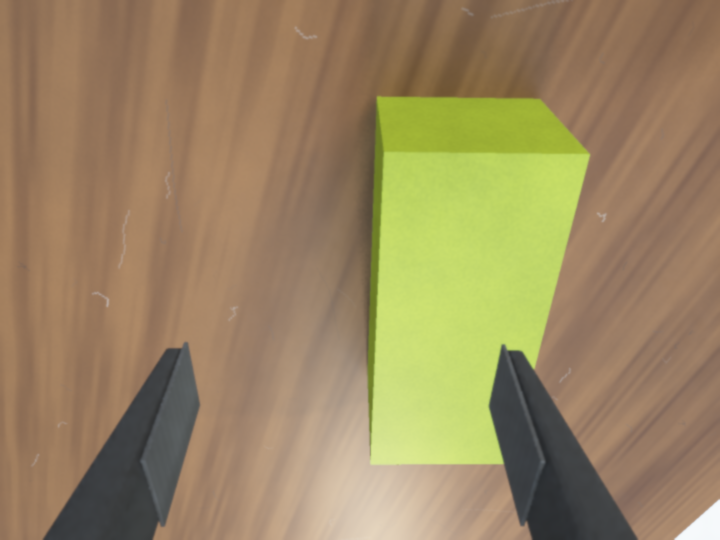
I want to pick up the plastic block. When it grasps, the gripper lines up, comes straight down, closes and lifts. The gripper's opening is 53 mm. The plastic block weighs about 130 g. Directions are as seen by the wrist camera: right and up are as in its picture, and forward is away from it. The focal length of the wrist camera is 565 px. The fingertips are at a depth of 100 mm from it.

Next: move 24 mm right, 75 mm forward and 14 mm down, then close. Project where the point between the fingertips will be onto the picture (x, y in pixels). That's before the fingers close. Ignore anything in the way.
[430, 374]

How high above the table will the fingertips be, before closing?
15 mm

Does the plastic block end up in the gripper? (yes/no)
yes
